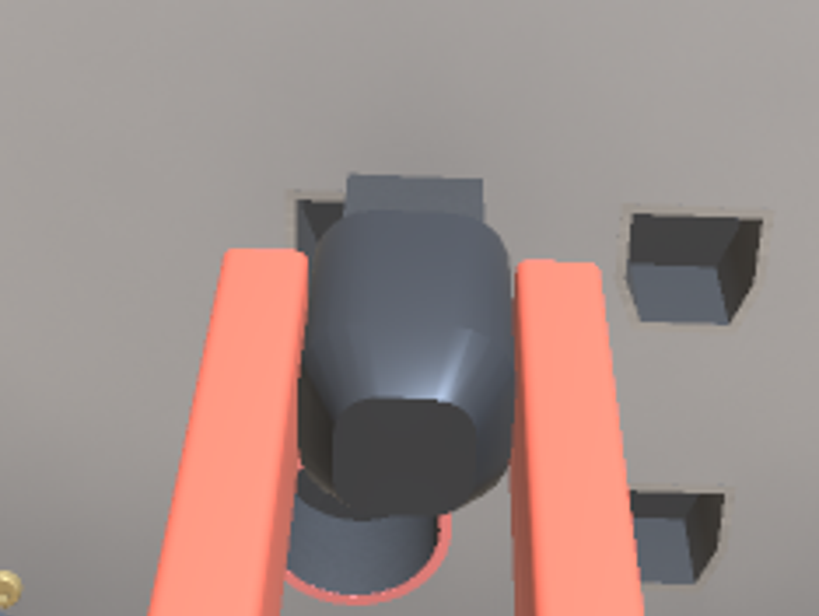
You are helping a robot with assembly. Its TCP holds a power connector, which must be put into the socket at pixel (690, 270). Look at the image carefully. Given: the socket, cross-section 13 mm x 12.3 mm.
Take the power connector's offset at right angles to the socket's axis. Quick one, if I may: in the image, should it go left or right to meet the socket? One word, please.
right
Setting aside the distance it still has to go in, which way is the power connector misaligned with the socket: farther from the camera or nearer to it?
Nearer
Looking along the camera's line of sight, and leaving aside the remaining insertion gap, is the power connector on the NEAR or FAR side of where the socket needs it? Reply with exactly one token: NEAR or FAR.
NEAR
